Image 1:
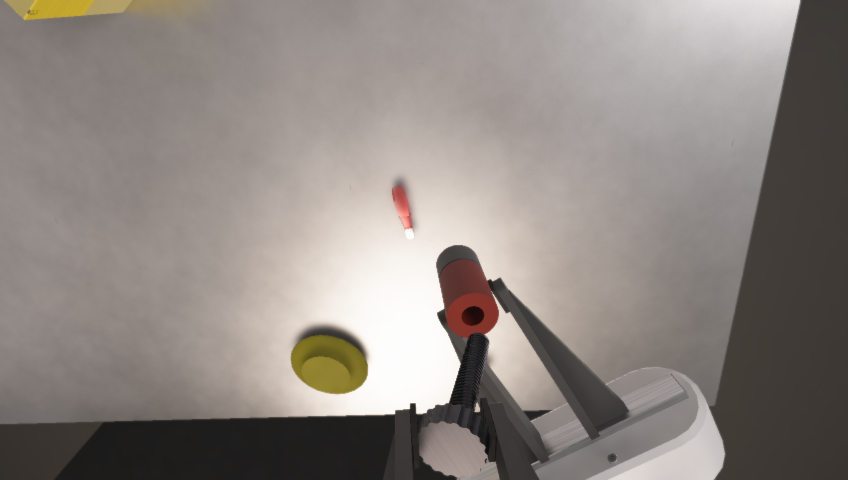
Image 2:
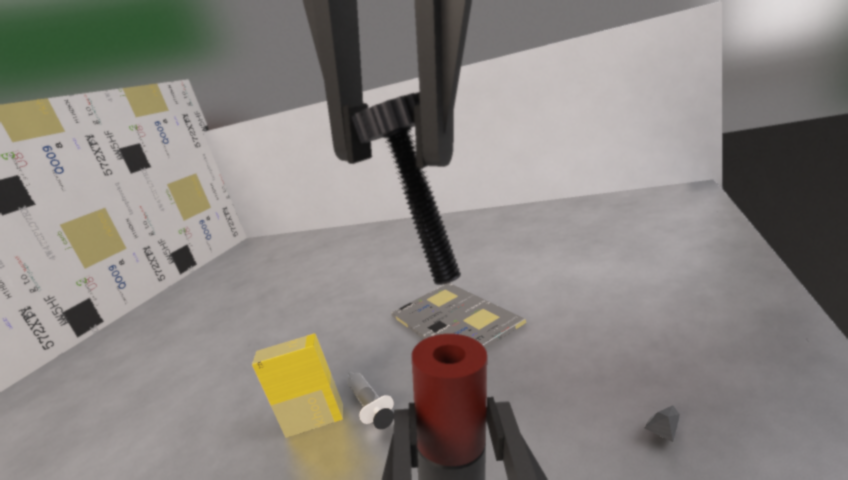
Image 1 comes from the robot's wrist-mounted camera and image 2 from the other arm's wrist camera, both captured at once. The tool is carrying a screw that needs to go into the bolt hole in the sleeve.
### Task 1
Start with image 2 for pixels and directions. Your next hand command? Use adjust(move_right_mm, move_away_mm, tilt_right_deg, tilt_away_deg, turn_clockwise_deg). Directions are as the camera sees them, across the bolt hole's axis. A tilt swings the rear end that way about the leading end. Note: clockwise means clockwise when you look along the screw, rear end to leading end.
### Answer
adjust(0.0, -3.8, 17, -8, 0)
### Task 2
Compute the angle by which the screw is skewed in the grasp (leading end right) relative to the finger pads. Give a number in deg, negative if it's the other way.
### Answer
19
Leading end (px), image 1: (478, 341)
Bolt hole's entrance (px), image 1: (472, 316)
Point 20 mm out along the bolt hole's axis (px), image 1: (482, 347)
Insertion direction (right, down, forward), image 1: [-0.07, -0.40, 0.91]
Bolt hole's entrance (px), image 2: (449, 354)
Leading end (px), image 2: (447, 279)
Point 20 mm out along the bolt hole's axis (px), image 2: (447, 289)
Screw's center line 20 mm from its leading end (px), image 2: (423, 209)
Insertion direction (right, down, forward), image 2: [0.04, 0.94, 0.35]
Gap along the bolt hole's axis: 21 mm
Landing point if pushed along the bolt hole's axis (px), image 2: (449, 346)
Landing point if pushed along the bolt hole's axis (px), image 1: (469, 308)
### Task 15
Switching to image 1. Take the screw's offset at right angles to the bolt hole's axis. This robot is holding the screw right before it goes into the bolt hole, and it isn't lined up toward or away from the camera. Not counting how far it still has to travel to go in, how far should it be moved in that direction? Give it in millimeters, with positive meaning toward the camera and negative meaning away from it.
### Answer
-4 mm
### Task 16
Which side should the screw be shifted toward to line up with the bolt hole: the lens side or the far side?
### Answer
the far side
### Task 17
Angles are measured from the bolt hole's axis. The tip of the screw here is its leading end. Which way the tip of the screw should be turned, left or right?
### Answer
It should be turned to the left.
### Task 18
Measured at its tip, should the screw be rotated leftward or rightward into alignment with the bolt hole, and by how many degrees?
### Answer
Leftward, 18°
